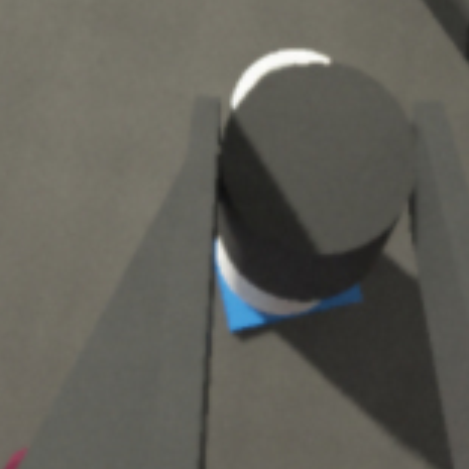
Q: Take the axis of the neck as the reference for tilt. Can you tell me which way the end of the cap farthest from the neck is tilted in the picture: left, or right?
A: Right
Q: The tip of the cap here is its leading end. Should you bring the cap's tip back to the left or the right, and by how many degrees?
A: The right, 1.8°
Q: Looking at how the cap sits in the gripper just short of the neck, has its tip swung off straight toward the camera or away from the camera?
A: Its tip has swung 2.1° away from the camera.
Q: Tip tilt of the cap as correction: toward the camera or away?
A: As correction, the tip should be tilted 2.1° toward the camera.
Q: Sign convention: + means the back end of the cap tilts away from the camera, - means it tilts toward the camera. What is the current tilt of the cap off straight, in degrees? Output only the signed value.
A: -2.1
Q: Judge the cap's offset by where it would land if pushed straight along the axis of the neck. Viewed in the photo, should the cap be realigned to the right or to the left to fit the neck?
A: Left
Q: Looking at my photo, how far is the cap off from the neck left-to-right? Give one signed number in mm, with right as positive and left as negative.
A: +1.8 mm
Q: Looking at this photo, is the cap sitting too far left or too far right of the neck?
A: It's sitting too far right.
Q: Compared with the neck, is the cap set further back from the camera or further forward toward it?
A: Further forward
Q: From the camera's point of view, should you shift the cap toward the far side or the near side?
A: The far side
